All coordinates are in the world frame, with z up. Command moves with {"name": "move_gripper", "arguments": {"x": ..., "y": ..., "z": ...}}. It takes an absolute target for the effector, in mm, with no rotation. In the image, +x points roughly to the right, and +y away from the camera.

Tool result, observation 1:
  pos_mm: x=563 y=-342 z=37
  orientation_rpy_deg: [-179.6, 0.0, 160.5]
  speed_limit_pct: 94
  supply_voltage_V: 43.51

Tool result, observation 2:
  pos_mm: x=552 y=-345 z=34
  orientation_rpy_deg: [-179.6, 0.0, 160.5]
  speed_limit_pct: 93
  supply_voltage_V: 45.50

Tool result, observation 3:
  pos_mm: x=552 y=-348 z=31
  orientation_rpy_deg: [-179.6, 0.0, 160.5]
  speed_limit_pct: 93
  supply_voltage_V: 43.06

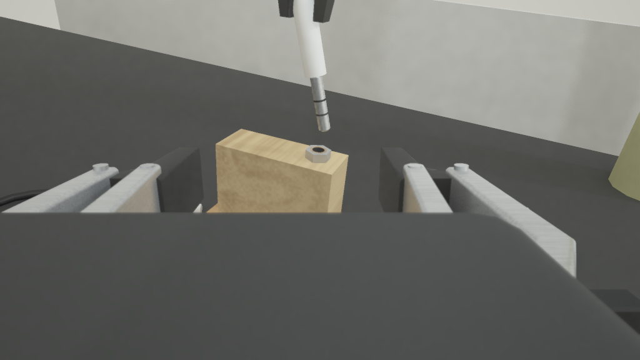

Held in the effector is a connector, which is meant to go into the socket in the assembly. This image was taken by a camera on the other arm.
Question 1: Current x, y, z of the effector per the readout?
x=552 y=-348 z=31
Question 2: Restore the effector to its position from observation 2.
{"name": "move_gripper", "arguments": {"x": 552, "y": -345, "z": 34}}
